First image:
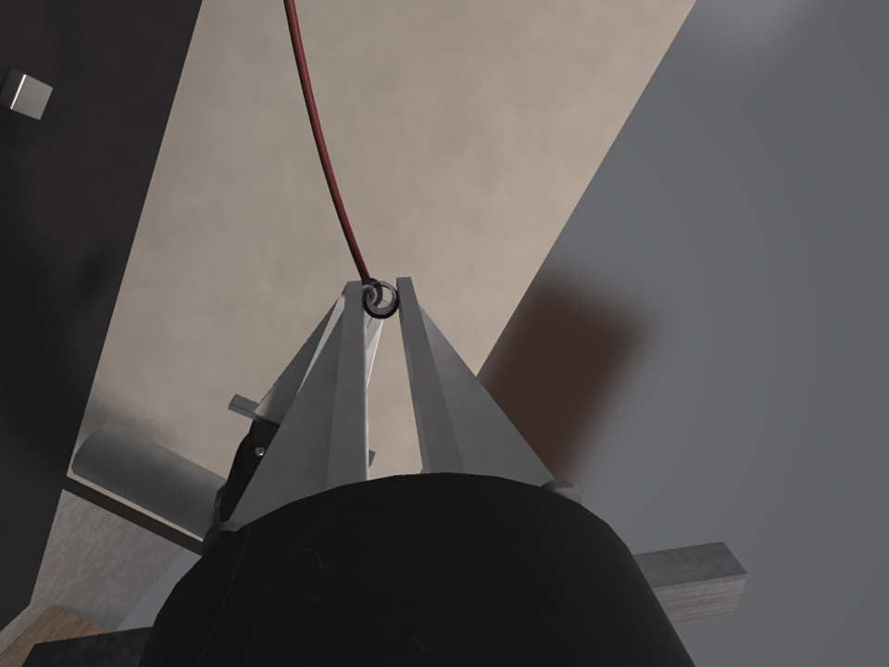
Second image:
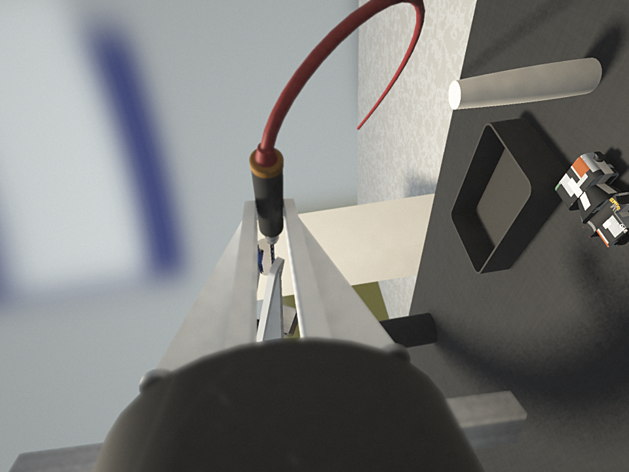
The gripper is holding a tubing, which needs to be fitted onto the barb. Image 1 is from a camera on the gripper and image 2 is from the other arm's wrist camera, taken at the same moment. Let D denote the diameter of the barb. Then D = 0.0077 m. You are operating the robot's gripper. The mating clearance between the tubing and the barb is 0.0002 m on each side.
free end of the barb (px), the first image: [366, 295]
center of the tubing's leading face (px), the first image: [380, 296]
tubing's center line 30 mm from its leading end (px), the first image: [380, 300]
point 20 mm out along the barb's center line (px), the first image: [365, 297]
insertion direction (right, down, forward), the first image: [-0.13, -0.11, 0.99]
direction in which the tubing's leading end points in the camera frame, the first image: [-0.13, -0.11, 0.99]
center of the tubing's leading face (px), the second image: [264, 246]
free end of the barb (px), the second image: [272, 239]
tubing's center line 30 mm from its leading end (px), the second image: [267, 266]
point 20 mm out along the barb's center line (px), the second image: [273, 254]
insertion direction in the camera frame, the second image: [0.07, -0.45, -0.89]
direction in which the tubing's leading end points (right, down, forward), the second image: [0.07, -0.45, -0.89]
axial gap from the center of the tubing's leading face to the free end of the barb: 12.7 mm
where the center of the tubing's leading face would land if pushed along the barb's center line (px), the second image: [263, 236]
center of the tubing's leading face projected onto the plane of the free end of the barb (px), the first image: [380, 294]
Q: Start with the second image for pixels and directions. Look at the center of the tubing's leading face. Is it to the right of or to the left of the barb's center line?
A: left
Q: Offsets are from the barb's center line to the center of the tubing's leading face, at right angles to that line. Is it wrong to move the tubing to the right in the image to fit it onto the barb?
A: No
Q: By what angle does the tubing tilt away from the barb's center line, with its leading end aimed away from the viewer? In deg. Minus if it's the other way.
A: 0
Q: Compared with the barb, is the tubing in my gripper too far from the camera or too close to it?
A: It's too far from the camera.
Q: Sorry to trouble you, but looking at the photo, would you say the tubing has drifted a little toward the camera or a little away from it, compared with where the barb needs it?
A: away
